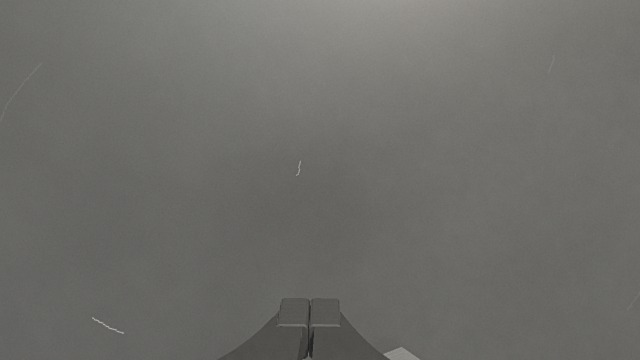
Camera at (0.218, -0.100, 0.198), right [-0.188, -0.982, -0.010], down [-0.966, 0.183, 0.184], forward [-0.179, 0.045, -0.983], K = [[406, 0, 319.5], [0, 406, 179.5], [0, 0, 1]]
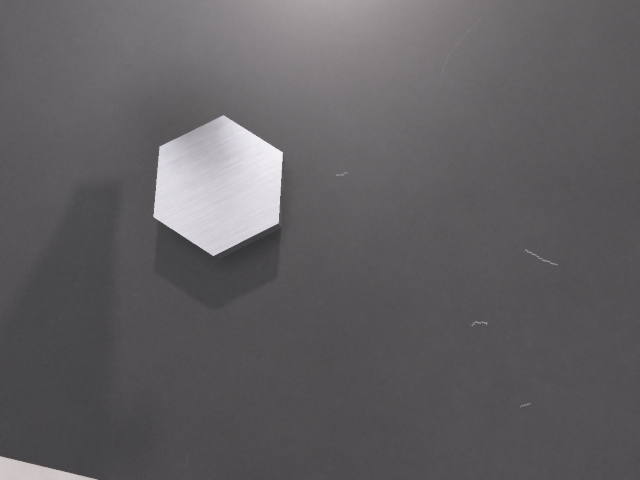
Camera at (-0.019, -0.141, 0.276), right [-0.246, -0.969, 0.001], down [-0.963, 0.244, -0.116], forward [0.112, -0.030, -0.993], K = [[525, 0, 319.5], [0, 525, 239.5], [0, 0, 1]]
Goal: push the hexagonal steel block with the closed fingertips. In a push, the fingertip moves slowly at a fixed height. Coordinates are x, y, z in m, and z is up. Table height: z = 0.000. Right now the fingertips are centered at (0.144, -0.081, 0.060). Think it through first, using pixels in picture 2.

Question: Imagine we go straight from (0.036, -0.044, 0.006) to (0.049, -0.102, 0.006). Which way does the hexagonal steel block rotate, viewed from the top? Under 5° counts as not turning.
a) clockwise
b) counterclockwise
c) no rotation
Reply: Center of mass: (221, 188)
Path: (112, 243) to (216, 192)
The line of the push goes through the center of mass.
That leaves almost no lever to turn it.
Answer: c
